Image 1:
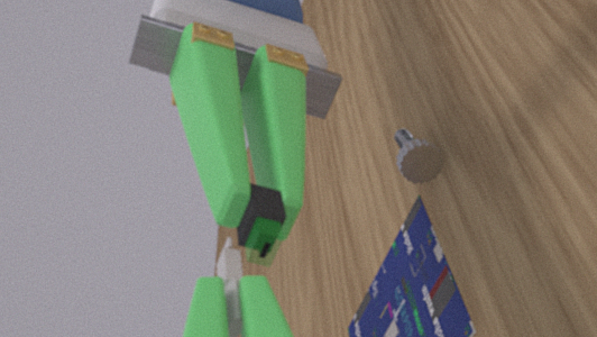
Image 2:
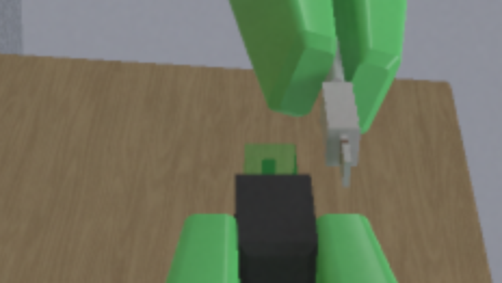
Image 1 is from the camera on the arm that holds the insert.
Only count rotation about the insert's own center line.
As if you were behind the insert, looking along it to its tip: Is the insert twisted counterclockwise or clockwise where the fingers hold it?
Clockwise
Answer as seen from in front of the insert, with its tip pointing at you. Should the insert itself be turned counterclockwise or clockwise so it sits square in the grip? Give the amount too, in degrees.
Clockwise, 17.5 degrees
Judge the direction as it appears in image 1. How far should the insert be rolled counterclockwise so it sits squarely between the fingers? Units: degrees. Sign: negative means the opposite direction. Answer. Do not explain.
17.5
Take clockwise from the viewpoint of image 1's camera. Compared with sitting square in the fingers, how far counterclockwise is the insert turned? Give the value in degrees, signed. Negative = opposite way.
-17.5
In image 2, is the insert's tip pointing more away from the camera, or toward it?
Toward
